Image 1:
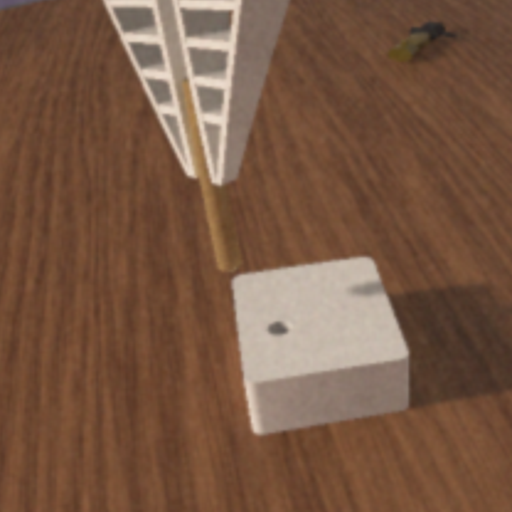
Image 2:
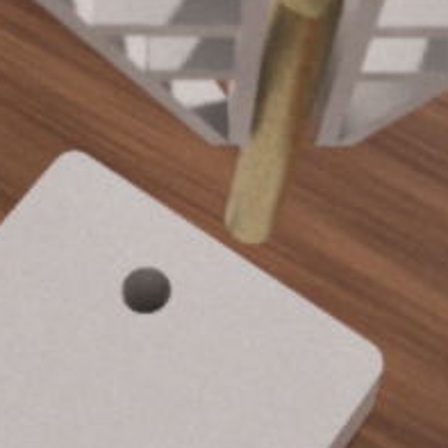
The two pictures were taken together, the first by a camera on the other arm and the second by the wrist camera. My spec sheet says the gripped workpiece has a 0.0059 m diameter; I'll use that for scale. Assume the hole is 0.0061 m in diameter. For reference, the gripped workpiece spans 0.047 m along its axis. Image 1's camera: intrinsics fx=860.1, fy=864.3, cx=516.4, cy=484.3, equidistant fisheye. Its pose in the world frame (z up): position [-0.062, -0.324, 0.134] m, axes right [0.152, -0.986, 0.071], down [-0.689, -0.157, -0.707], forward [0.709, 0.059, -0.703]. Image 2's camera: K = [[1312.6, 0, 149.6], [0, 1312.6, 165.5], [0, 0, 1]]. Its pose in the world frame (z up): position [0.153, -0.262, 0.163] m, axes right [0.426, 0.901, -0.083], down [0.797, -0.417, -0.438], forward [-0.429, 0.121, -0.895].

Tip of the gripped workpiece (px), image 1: (230, 267)
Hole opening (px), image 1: (279, 327)
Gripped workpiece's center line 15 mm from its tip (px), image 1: (218, 210)
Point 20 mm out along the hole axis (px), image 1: (271, 256)
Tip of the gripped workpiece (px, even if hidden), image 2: (250, 221)
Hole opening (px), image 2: (146, 290)
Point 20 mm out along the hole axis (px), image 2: (130, 224)
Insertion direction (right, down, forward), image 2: [0.08, 0.44, 0.90]
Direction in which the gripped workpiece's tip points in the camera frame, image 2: [-0.04, 0.44, 0.90]
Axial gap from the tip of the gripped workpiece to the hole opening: 14.0 mm
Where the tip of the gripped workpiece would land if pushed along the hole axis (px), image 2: (252, 267)
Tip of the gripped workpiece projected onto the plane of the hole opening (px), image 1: (237, 315)
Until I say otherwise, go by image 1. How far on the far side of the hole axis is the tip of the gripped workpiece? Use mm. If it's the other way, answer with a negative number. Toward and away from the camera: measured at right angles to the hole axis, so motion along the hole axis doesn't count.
8.6
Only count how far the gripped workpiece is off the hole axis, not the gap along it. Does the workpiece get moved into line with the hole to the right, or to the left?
right
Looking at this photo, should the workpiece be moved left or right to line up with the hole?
It should be moved right.
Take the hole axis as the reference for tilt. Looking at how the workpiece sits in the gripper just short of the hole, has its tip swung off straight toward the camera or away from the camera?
Its tip has swung 5° toward the camera.
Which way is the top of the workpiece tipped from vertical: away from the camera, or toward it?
away
